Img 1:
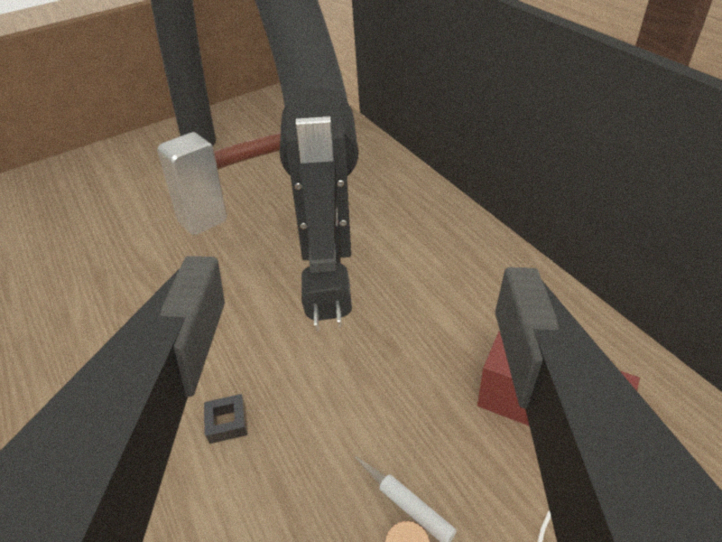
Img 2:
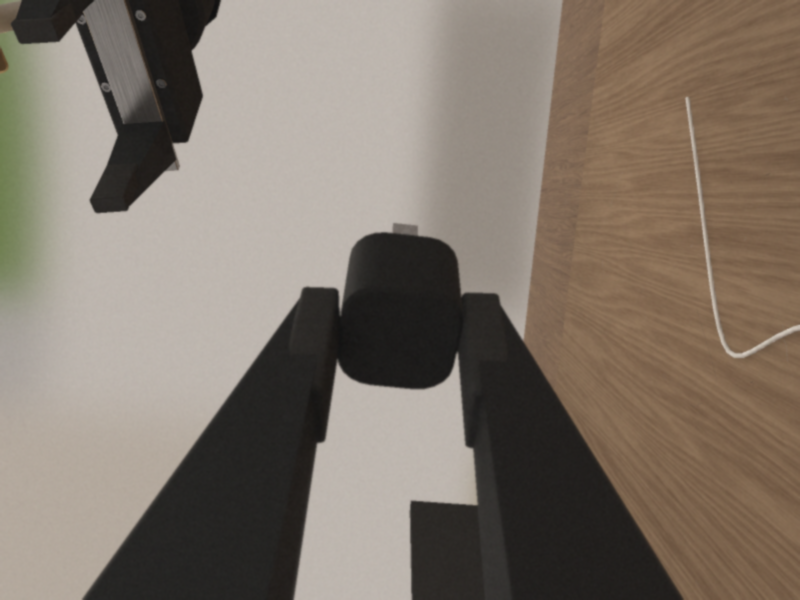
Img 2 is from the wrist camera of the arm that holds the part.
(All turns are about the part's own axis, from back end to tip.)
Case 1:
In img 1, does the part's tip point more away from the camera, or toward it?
Toward
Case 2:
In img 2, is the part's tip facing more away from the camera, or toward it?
Away
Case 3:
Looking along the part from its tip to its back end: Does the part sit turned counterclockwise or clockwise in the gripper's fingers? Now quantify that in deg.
Counterclockwise, 5.0°
